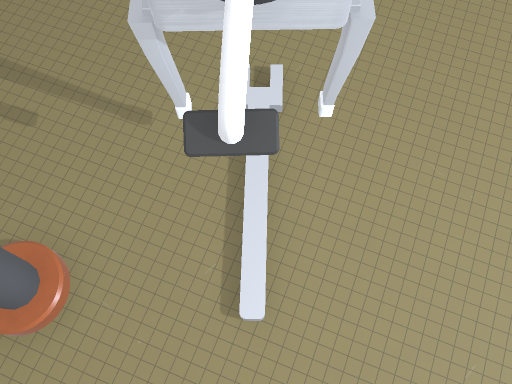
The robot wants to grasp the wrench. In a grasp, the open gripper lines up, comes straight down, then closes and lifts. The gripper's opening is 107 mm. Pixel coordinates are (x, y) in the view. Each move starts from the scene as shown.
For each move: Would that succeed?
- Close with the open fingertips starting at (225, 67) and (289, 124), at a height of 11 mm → No
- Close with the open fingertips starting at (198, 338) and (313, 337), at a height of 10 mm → No
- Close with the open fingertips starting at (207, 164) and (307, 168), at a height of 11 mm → Yes
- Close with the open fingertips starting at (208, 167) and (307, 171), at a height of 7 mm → Yes
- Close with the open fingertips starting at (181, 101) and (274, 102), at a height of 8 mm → No
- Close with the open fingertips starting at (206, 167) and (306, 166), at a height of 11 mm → Yes
